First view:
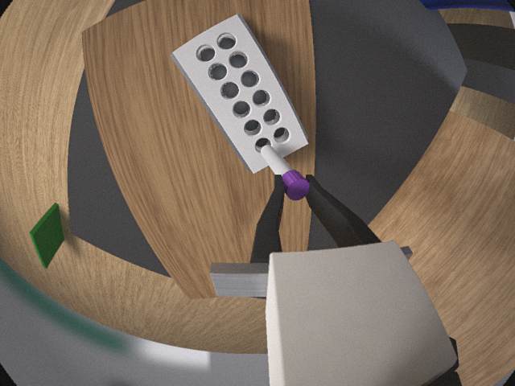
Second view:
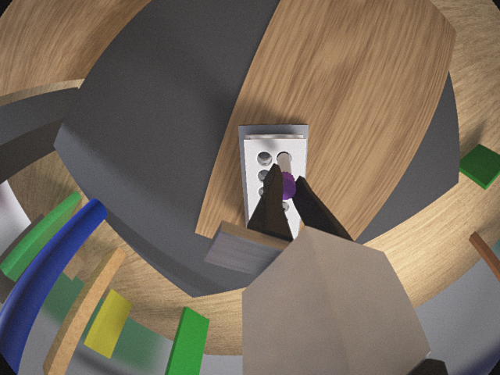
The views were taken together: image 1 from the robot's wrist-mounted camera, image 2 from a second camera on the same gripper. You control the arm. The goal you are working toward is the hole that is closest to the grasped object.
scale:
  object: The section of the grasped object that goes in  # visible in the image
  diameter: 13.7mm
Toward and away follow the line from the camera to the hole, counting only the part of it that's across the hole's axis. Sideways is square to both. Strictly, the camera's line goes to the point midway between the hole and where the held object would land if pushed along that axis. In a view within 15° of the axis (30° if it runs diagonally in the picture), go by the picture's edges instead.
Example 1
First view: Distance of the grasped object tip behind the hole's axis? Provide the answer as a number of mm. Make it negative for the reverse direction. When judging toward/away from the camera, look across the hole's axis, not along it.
3.0
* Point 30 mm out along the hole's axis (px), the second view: (286, 169)
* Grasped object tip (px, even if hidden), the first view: (267, 151)
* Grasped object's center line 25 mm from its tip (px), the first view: (275, 160)
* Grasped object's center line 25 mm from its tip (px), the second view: (284, 166)
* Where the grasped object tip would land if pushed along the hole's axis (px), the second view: (283, 156)
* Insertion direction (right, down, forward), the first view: [-0.13, -0.52, 0.84]
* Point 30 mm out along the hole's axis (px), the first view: (268, 156)
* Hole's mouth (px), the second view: (283, 158)
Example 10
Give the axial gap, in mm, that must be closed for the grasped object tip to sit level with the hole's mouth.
Can't tell exactly at this size: roughly 0 to 21 mm. A closer look would settle it.
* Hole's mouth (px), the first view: (263, 145)
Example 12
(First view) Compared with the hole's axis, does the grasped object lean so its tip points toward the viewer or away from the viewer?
Toward
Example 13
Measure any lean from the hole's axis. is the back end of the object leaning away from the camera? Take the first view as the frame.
yes
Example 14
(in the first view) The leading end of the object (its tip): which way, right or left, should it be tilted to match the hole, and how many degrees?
Right, 6°
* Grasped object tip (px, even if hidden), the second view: (284, 159)
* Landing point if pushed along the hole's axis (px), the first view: (265, 147)
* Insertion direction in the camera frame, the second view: [0.06, -0.47, 0.88]
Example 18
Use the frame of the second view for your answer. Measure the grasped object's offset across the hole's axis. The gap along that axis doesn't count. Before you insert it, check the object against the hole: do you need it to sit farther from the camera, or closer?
Farther
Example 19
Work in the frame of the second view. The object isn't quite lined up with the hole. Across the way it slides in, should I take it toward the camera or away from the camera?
away
